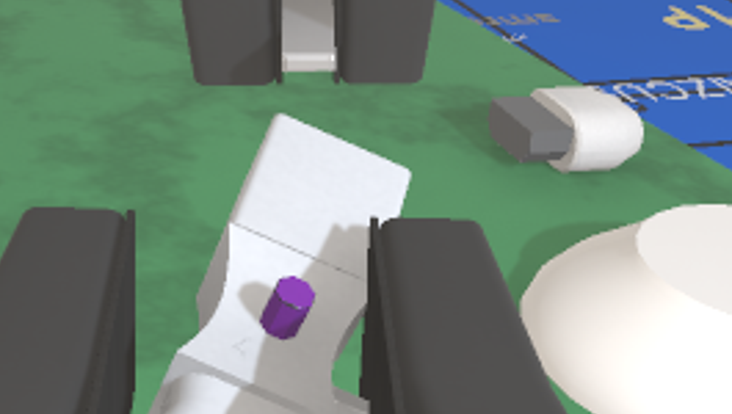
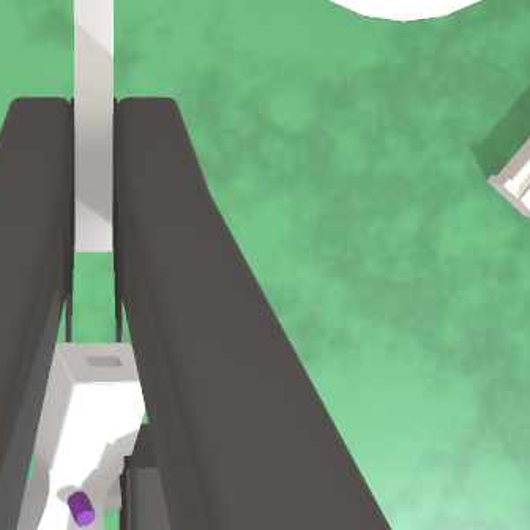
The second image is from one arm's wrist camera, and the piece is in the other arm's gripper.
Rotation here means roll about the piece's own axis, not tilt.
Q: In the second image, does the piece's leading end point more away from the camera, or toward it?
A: toward
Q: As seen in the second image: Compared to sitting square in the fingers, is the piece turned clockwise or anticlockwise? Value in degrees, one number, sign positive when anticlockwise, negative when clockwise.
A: 18
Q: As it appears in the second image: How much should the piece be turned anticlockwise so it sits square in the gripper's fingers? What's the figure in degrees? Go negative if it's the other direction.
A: -18
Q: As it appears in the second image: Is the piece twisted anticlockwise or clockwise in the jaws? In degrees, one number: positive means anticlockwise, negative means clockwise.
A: 18
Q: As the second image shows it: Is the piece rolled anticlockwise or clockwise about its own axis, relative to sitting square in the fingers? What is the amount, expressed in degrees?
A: anticlockwise, 18°
